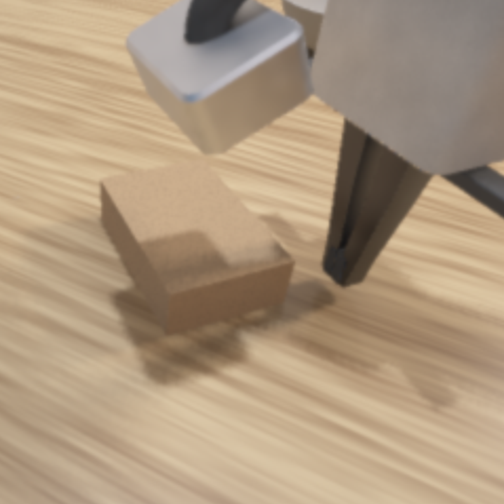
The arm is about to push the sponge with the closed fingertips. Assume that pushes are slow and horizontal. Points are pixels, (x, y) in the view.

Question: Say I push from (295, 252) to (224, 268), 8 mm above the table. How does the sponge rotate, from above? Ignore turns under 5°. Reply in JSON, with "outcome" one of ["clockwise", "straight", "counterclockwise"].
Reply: {"outcome": "clockwise"}
